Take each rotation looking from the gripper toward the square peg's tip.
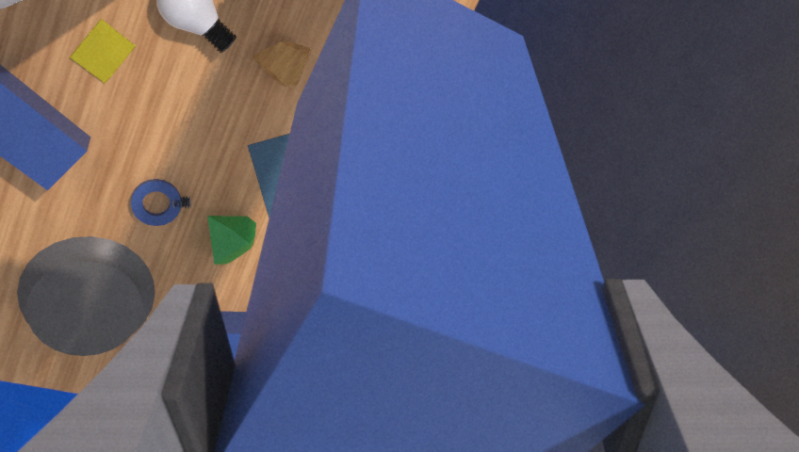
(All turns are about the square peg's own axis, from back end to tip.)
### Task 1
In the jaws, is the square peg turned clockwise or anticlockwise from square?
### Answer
Clockwise
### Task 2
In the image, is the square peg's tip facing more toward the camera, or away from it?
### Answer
Away
